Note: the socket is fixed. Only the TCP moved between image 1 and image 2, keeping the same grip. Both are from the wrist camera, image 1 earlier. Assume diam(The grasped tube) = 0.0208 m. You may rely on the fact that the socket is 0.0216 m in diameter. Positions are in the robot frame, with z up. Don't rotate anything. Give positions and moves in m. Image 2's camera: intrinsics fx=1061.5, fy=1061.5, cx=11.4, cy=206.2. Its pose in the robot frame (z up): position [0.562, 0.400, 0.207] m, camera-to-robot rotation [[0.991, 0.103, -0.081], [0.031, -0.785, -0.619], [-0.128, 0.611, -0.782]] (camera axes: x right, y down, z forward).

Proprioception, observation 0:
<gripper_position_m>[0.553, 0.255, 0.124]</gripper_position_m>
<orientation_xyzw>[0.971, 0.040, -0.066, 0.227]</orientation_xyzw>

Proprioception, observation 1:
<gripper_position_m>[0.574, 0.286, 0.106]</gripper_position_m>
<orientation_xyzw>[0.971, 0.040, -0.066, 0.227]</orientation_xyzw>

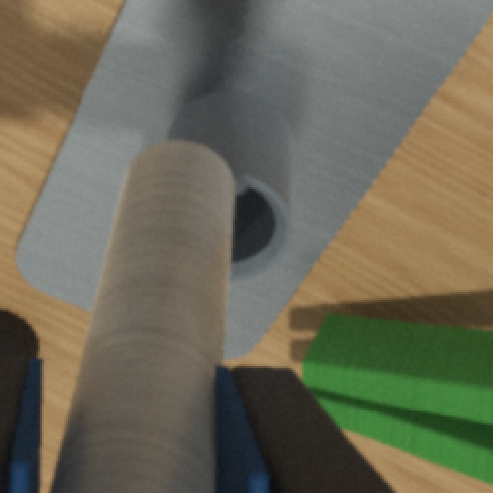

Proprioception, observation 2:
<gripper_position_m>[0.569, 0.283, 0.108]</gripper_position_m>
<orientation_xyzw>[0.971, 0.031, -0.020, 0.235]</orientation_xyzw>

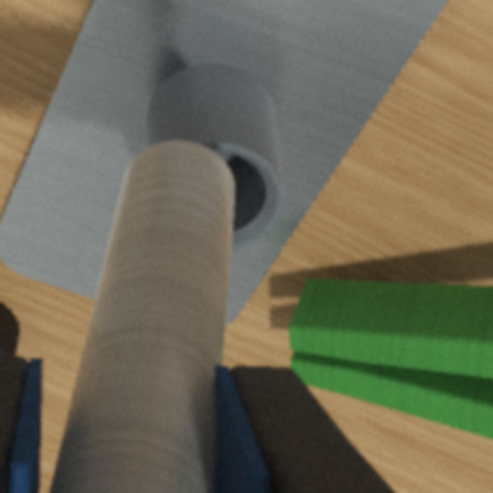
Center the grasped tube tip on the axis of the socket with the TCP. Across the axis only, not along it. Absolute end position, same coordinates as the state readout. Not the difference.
[0.577, 0.272, 0.108]

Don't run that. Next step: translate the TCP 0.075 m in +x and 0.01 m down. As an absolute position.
[0.644, 0.283, 0.098]
